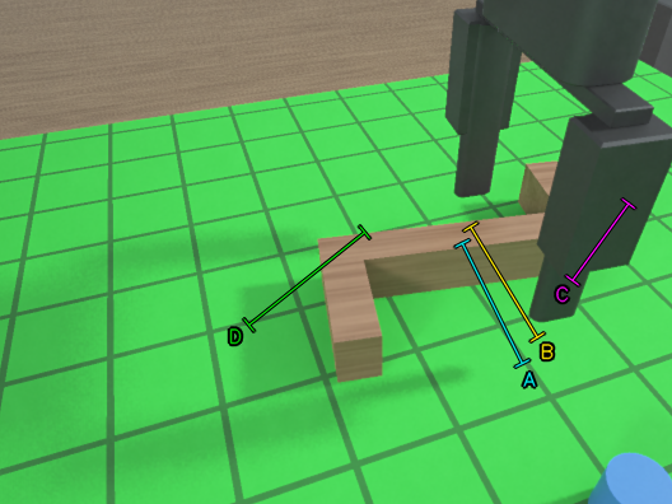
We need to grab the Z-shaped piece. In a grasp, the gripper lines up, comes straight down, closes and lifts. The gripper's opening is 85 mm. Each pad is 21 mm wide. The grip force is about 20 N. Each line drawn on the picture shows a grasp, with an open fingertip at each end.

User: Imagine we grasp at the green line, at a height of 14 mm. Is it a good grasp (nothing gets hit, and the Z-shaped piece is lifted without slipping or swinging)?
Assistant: No
